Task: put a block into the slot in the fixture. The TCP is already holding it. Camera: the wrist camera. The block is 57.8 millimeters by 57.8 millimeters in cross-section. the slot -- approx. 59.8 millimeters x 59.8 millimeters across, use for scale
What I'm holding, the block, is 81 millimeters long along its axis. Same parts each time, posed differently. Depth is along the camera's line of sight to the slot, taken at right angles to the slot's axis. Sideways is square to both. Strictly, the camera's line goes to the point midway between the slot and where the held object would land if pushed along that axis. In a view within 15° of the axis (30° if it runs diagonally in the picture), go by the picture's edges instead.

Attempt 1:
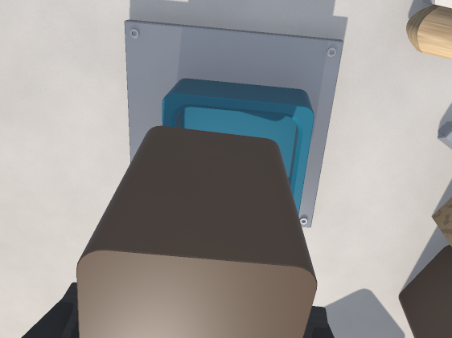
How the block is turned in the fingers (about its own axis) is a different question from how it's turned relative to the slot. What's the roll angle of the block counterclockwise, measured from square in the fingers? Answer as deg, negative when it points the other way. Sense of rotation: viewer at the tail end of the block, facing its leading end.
-4
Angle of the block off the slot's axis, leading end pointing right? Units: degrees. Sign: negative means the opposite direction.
-5
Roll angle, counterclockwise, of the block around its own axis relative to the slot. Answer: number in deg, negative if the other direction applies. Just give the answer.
-4
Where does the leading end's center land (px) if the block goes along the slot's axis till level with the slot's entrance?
(215, 167)
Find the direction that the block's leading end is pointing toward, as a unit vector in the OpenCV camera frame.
[-0.05, -0.41, 0.91]

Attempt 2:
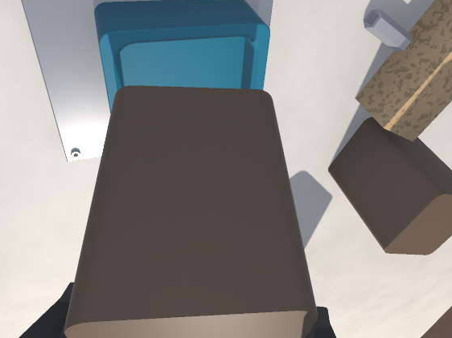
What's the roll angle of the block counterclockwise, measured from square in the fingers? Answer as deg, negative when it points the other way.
-3
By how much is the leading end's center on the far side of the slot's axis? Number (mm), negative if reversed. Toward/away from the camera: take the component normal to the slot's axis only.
-1.6
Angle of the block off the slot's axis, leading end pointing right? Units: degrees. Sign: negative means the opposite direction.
15
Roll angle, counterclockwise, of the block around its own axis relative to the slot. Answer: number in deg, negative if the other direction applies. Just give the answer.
0
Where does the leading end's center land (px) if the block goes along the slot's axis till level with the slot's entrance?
(179, 102)
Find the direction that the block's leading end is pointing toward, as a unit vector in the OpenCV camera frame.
[-0.10, -0.73, 0.68]

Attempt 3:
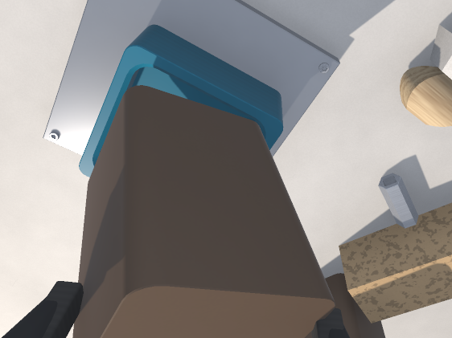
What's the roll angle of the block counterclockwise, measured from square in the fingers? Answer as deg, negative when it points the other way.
-25
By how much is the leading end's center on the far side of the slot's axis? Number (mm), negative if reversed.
-3.3
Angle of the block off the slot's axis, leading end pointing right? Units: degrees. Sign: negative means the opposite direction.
-18
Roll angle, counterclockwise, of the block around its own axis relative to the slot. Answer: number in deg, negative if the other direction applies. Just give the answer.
1
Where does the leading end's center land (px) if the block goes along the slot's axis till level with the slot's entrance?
(180, 144)
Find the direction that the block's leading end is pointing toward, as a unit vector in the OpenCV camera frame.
[-0.24, -0.63, 0.74]

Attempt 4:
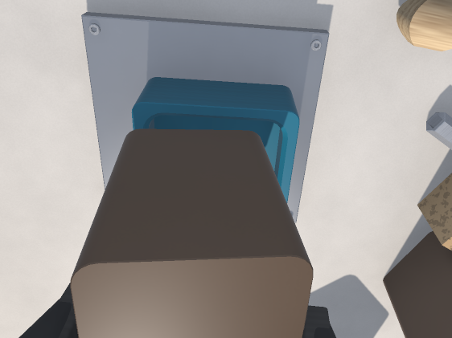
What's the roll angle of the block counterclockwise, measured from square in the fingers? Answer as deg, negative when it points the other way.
1
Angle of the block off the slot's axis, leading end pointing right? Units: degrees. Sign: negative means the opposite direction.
-5
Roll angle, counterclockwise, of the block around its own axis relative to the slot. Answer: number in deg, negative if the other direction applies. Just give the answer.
0
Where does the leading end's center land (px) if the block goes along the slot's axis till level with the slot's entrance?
(196, 176)
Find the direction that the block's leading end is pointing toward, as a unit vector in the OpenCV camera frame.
[-0.14, -0.42, 0.90]

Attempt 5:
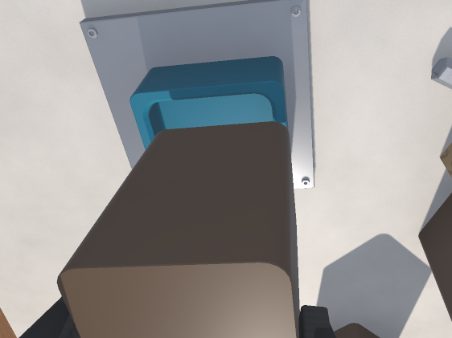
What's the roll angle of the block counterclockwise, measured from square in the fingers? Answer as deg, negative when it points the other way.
11
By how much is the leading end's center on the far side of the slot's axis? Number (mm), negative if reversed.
-2.9
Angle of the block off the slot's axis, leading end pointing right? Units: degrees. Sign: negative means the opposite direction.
2
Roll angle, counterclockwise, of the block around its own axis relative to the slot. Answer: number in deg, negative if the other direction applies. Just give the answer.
0
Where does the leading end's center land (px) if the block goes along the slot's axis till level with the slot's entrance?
(233, 151)
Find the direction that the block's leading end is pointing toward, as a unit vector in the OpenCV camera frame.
[0.08, -0.46, 0.89]

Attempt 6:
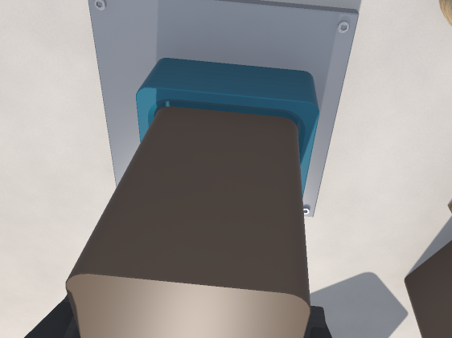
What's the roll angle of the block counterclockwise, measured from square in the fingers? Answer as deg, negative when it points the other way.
0
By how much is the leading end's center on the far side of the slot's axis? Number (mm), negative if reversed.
0.0
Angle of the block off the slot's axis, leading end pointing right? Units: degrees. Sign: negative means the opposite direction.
0
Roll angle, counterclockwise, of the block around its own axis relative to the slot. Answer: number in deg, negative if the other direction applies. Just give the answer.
0
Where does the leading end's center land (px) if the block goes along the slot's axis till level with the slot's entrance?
(224, 169)
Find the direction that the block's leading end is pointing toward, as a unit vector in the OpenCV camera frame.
[0.06, -0.56, 0.83]

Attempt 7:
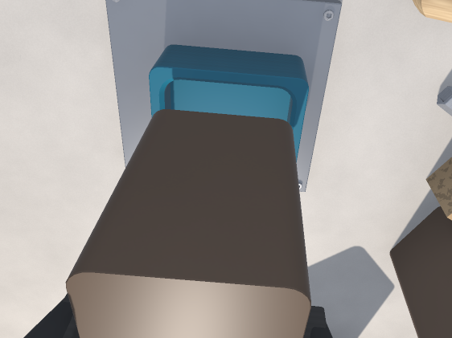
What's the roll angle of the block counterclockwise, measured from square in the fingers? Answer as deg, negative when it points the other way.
0
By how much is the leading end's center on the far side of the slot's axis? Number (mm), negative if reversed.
-0.1
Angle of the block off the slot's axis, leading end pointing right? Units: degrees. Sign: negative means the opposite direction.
0
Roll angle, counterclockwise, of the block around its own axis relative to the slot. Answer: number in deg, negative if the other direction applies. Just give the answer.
0
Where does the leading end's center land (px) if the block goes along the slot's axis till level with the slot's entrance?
(225, 141)
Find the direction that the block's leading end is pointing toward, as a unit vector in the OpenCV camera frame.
[0.04, -0.54, 0.84]
